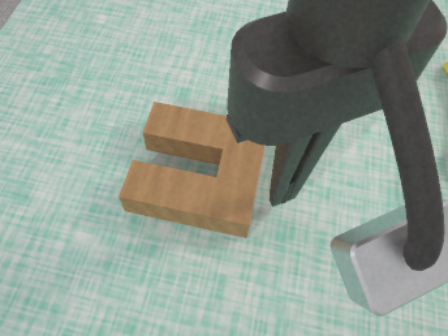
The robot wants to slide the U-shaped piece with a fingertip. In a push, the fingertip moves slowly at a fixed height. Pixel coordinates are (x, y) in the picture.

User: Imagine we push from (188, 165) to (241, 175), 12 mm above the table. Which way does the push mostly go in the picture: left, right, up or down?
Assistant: right

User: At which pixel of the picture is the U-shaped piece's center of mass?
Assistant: (202, 167)

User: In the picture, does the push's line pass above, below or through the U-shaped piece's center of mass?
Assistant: Through it

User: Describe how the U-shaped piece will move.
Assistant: It slides along with almost no turn.
